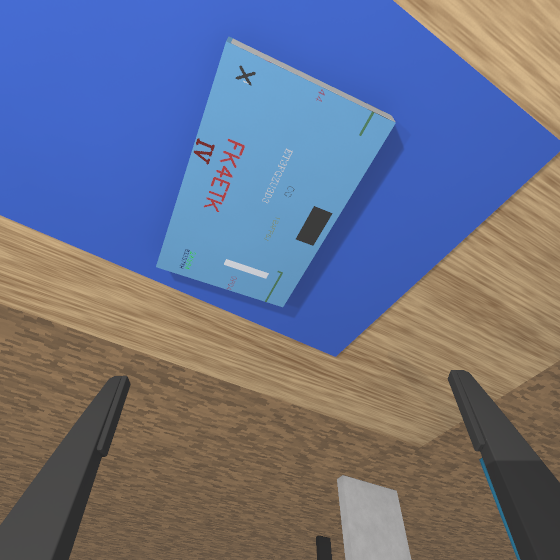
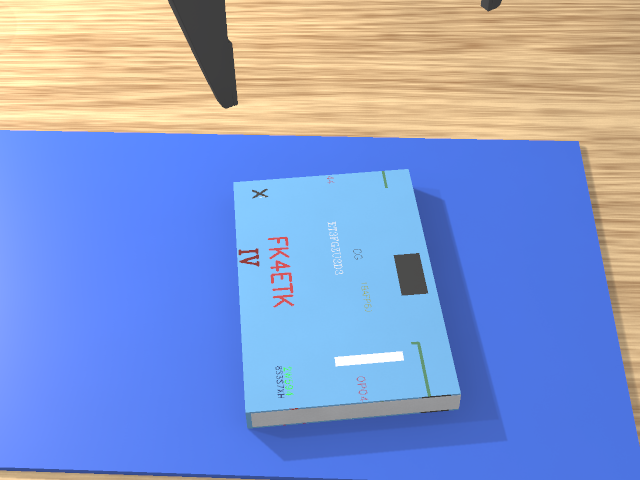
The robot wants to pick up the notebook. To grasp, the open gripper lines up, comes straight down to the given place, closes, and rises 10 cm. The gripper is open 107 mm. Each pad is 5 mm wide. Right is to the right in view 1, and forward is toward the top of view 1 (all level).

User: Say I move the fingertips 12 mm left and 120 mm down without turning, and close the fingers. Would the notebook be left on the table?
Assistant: No

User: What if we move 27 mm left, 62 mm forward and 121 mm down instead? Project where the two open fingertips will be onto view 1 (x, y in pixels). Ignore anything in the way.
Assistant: (112, 82) and (342, 75)

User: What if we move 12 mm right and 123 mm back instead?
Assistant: (206, 521) and (409, 519)
